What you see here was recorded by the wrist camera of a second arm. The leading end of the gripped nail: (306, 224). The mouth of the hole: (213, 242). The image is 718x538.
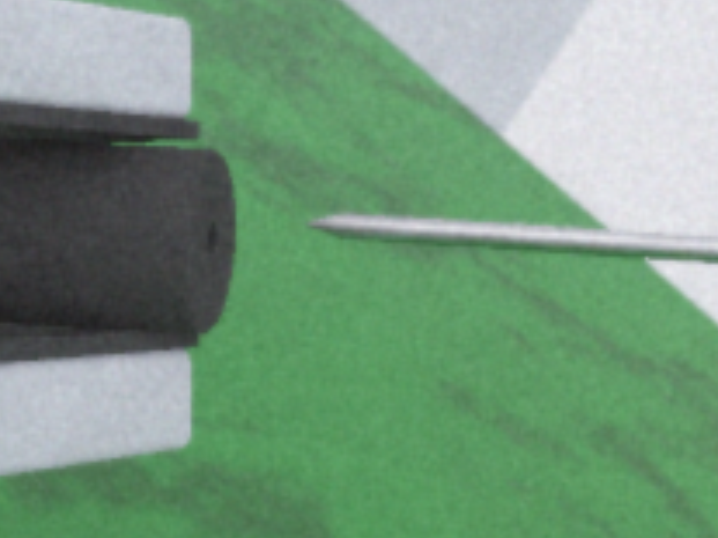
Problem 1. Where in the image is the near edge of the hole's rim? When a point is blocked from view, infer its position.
(207, 241)
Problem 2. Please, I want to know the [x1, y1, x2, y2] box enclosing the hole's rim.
[207, 222, 218, 261]
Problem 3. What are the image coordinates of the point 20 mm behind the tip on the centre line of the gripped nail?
(535, 238)
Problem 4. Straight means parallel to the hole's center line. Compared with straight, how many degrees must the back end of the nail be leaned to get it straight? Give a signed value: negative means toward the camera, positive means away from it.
+6°
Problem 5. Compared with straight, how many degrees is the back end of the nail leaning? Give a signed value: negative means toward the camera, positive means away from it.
-6°
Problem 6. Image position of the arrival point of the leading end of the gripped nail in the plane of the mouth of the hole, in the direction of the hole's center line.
(238, 220)
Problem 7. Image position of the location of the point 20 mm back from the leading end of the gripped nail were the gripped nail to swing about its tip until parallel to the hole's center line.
(539, 237)
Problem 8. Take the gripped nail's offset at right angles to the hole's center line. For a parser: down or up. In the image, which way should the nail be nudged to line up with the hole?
down
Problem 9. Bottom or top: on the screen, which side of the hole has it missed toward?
top
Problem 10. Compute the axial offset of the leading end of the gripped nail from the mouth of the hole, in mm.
5.9
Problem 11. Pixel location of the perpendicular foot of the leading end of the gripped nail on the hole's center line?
(284, 246)
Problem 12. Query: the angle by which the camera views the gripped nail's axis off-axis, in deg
72
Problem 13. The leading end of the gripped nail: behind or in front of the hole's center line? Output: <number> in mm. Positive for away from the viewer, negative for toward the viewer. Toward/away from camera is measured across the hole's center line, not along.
7.8
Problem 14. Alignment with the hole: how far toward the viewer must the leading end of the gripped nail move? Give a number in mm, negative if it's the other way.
7.8
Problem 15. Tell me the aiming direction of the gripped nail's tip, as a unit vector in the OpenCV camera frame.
[-0.98, -0.06, 0.18]
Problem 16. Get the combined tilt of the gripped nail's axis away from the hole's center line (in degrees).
6
